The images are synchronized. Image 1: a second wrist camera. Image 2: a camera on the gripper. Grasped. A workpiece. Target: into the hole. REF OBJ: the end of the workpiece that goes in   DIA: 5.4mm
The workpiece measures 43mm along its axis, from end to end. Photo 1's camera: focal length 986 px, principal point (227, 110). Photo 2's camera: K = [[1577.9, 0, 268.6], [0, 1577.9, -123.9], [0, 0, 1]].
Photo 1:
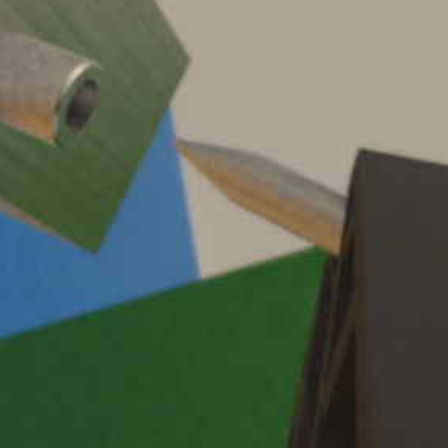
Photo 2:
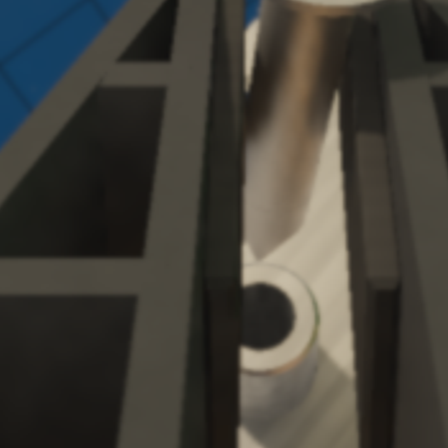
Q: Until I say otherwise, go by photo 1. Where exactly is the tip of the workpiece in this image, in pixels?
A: (173, 141)

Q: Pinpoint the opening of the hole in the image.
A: (81, 105)

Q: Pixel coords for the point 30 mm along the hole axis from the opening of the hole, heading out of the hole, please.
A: (355, 215)

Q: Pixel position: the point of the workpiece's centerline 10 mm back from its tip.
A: (262, 186)

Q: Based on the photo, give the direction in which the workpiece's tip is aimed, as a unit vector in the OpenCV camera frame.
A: [-0.86, -0.42, 0.28]

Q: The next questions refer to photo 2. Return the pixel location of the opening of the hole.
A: (260, 316)

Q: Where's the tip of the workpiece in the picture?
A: (259, 256)

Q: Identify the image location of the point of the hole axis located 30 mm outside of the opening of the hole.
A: (257, 128)

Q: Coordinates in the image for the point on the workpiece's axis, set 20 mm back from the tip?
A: (285, 123)

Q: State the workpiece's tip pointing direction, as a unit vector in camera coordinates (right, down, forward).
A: [-0.09, 0.61, 0.79]

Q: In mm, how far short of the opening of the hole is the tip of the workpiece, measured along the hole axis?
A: 10.7 mm

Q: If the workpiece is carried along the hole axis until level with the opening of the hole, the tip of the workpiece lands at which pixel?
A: (259, 314)

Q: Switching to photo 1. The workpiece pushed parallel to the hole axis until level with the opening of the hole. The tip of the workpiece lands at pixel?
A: (82, 105)

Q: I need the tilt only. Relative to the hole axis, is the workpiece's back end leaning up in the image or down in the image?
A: Down

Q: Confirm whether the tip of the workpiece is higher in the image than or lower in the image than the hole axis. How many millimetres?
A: 0.1 mm higher

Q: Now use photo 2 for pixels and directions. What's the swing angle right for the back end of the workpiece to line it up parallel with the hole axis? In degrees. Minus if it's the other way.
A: -5

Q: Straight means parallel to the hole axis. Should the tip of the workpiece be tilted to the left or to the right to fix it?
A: The tip should be tilted to the right.
